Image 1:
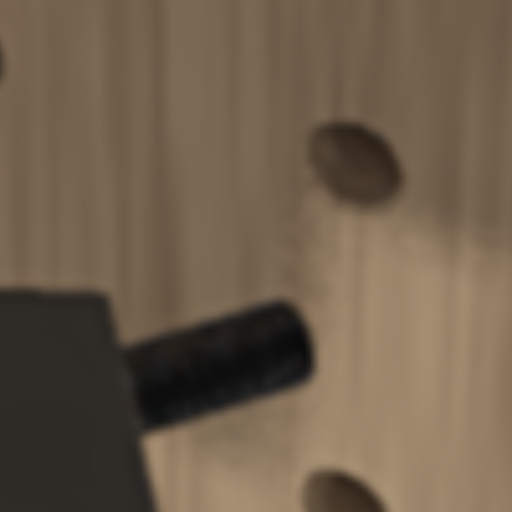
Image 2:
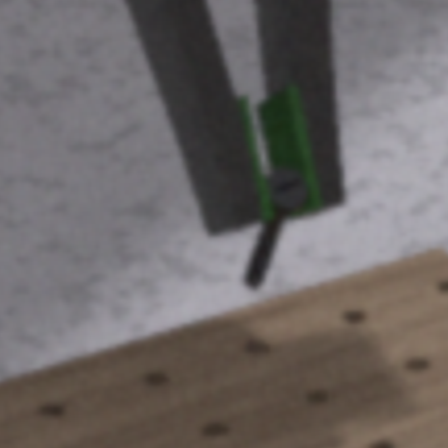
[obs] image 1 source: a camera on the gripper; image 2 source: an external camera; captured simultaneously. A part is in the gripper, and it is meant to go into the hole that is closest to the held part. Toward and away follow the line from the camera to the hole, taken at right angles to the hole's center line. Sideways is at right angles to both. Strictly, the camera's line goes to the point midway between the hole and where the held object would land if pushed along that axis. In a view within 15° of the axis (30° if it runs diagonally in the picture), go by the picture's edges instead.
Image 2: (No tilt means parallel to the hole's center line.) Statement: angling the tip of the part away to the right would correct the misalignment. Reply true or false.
true
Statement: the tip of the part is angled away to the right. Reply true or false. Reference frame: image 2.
false
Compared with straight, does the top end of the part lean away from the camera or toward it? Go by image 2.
toward
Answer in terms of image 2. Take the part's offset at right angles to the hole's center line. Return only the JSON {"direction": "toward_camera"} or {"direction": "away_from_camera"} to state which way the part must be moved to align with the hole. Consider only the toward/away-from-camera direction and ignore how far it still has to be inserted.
{"direction": "toward_camera"}
